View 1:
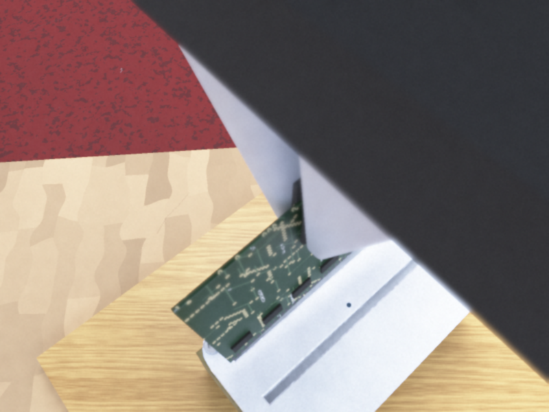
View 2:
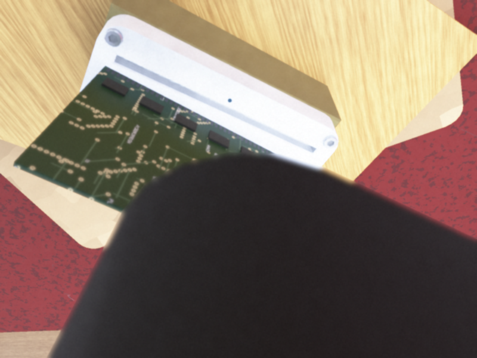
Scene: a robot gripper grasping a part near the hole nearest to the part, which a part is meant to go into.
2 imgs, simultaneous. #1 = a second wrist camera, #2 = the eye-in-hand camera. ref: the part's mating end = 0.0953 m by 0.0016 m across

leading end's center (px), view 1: [322, 276]
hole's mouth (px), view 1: [323, 279]
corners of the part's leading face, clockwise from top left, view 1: [233, 355], [400, 203], [403, 205], [235, 358]
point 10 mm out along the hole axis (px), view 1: [325, 269]
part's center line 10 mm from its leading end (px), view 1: [322, 267]
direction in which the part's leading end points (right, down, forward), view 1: [0.11, 0.46, 0.88]
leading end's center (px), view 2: [215, 123]
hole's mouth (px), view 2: [224, 109]
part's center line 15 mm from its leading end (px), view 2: [211, 141]
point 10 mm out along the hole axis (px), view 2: [224, 122]
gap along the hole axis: 11.6 mm
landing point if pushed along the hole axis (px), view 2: [215, 109]
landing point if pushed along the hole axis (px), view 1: [320, 286]

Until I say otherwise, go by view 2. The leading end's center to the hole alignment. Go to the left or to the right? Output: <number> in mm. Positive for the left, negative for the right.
-3.7

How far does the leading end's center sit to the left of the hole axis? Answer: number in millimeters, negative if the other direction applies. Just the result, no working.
3.7

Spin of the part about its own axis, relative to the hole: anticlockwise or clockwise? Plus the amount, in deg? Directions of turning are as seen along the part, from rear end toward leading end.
0°

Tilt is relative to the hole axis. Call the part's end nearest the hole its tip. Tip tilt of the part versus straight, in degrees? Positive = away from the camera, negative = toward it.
+6°

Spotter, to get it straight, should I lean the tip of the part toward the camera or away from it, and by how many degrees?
Toward the camera, 6°

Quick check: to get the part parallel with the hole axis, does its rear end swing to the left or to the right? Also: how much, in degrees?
5° right

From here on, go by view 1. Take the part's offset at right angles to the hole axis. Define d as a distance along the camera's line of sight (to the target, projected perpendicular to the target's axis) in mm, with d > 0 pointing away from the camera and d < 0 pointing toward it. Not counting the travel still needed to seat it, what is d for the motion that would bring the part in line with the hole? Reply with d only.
3.7

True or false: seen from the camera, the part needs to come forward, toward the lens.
False

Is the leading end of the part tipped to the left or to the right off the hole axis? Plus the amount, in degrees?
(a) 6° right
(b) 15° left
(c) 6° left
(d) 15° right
a

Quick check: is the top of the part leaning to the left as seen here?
Yes.
